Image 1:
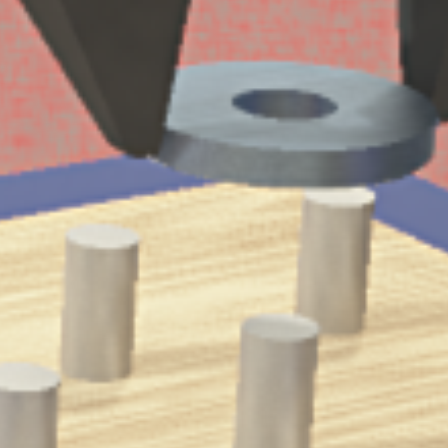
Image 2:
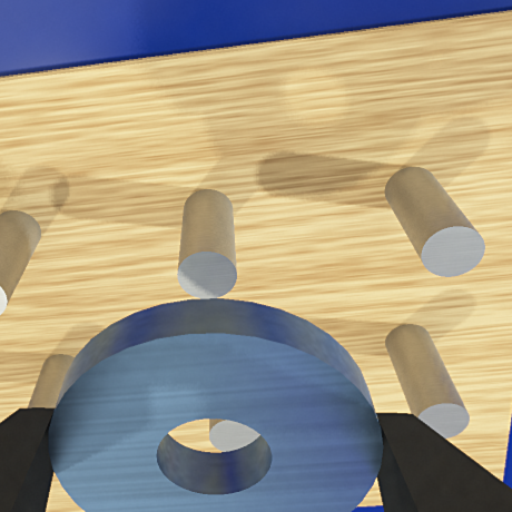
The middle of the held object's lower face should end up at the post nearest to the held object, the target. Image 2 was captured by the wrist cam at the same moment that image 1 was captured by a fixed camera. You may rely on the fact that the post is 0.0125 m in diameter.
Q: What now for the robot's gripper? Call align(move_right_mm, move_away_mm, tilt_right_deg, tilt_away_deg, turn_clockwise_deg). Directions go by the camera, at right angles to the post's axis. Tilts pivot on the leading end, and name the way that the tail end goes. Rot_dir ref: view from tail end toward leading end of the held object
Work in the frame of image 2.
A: align(-1.4, -1.3, 0, 0, 0)
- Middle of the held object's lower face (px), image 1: (281, 143)
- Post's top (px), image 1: (280, 326)
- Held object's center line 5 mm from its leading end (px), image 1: (284, 112)
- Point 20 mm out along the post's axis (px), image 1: (289, 206)
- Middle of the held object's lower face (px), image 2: (214, 416)
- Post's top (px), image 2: (207, 275)
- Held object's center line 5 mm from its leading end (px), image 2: (214, 449)
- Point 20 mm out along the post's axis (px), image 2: (205, 355)
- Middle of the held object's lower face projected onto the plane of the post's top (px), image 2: (213, 281)
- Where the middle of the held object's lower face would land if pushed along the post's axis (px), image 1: (268, 324)
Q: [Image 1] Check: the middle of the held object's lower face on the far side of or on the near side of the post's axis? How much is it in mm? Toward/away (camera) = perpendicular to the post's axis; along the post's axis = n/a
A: Far side, 0.5 mm
